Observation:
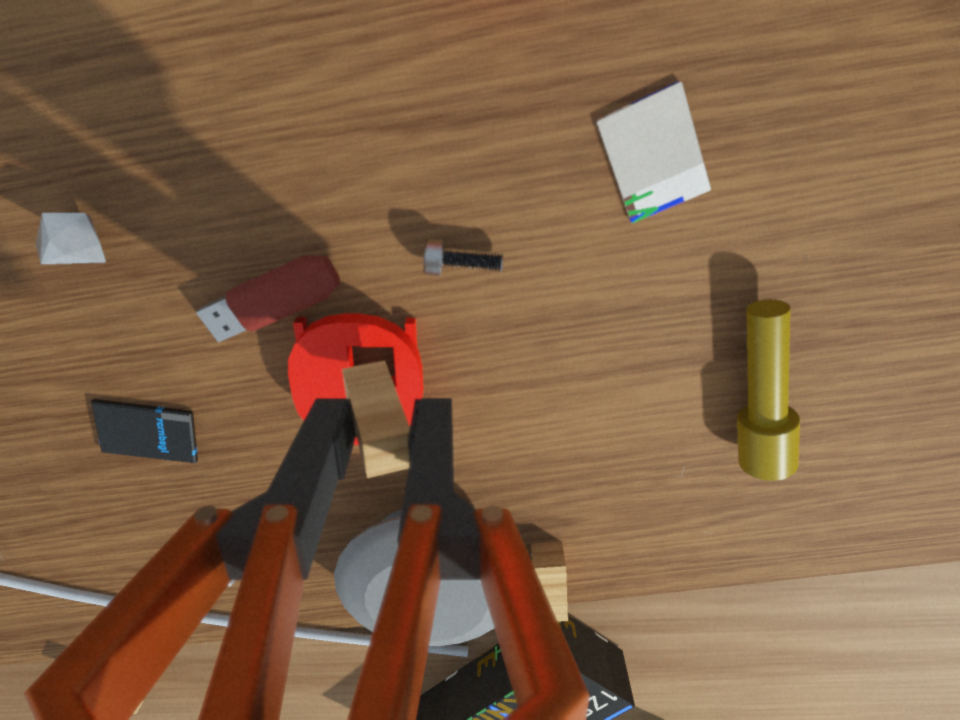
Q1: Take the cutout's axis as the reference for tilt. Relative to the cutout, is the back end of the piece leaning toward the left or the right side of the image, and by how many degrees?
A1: Toward the right side, 21 degrees

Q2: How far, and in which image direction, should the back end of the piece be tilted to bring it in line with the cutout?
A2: 21° to the left
